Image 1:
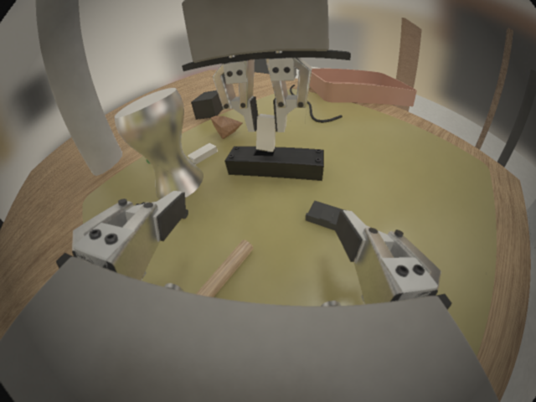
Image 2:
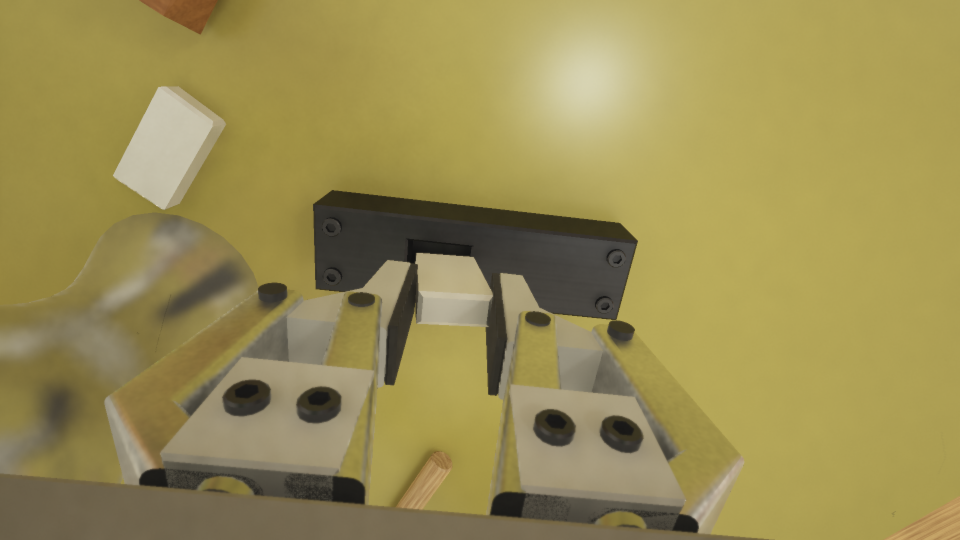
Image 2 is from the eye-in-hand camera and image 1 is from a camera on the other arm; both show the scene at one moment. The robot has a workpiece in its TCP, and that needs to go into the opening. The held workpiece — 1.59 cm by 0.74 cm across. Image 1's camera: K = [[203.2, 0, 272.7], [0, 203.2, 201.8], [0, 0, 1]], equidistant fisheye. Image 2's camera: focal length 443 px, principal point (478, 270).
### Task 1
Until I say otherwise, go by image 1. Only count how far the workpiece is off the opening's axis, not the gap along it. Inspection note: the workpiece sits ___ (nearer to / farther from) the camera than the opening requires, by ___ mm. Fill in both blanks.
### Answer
Nearer to, 1 mm
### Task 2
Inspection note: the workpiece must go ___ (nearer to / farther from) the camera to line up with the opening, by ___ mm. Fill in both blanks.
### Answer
Farther from, 1 mm
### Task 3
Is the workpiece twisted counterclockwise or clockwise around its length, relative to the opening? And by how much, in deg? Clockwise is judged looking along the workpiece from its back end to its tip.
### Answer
0 degrees
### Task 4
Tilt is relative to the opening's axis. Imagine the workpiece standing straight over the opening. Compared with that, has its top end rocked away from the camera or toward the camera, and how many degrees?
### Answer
Away from the camera, 4 degrees.
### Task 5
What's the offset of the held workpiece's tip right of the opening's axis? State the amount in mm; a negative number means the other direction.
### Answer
2
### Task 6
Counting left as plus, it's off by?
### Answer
-2 mm
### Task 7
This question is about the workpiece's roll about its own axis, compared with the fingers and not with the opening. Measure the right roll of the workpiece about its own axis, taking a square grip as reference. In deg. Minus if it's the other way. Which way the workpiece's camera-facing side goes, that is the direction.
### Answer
0
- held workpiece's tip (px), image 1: (265, 149)
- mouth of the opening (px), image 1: (264, 152)
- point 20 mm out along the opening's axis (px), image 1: (261, 134)
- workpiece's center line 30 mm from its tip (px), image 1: (267, 118)
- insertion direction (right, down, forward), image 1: [0.08, 0.68, 0.73]
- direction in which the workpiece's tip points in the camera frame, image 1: [-0.07, 0.75, 0.66]
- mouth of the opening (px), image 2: (438, 260)
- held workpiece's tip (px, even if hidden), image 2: (443, 266)
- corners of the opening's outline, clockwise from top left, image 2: (407, 240), (471, 247), (467, 278), (405, 272)
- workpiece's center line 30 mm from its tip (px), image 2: (454, 305)
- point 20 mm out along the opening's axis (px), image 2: (431, 290)
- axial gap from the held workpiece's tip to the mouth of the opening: 4 mm
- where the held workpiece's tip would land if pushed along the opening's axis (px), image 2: (444, 261)
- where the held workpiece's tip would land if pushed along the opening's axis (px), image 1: (265, 152)
